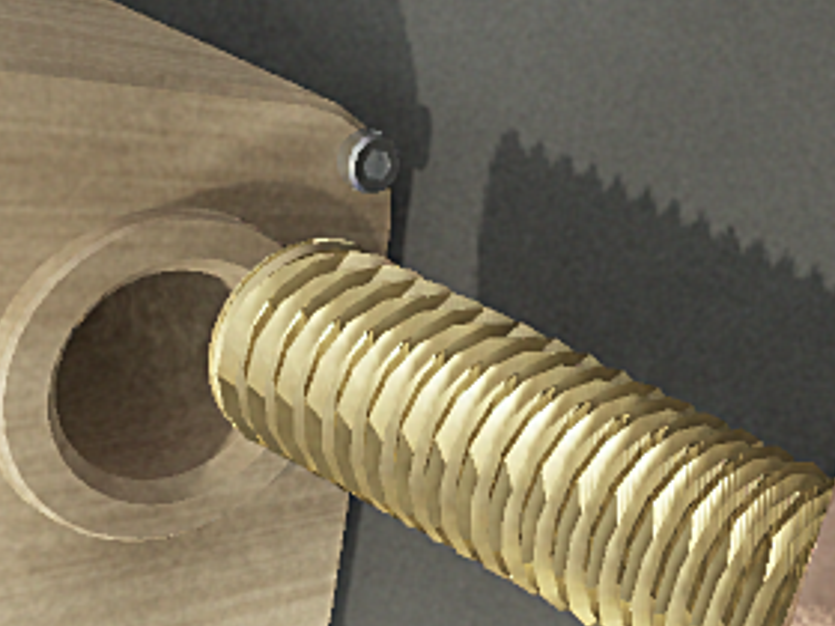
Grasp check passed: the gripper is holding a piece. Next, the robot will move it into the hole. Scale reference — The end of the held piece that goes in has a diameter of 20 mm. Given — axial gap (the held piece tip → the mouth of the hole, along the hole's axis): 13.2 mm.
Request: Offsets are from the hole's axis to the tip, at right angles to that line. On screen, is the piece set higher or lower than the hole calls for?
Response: higher

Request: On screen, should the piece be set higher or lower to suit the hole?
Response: lower

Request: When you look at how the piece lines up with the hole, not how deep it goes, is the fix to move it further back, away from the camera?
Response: Yes
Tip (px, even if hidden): (307, 342)
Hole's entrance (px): (184, 384)
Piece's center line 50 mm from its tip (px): (775, 583)
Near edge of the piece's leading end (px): (229, 297)
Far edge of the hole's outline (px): (265, 423)
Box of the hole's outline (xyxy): [69, 278, 284, 487]
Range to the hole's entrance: 15.0 cm
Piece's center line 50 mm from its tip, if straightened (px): (775, 583)
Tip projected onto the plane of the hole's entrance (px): (198, 286)
